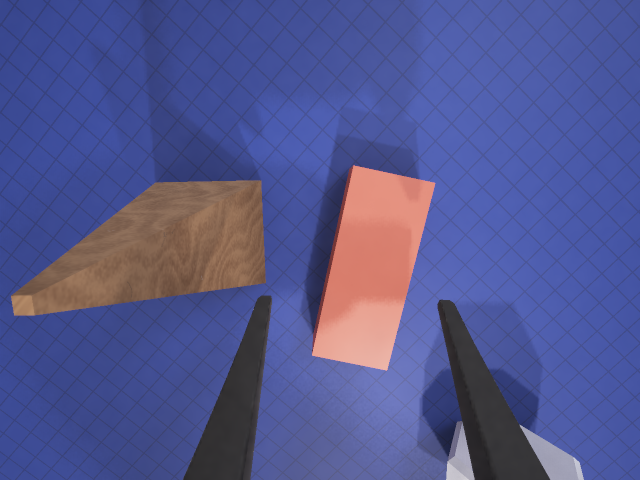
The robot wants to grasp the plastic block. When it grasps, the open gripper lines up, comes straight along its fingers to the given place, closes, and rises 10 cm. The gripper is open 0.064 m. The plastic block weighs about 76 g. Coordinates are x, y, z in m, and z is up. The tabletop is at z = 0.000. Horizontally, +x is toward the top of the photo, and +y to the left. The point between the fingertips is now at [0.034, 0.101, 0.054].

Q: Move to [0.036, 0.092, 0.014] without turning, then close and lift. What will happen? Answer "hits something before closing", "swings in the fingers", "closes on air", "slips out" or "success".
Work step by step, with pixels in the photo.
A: Open fingertips: [302, 269] and [429, 272]
Their height above the table: 0.014 m
Way in: clear.
The fingers overlap it by 0.014 m from their tips.
Width at the pads: 0.040 m
Once gripped, the pads press on it about 10° from head-on.
Weight: about 76 g
Center of mass: [367, 267]
The pads can hold that.
Answer: success
